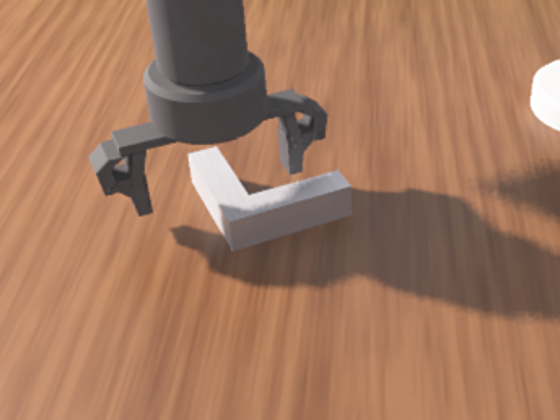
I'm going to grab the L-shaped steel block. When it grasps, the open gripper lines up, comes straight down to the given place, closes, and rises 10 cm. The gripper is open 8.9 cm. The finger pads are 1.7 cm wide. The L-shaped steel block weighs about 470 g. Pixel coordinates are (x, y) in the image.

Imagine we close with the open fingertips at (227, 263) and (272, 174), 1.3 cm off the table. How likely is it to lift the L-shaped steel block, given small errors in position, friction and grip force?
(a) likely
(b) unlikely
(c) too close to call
a
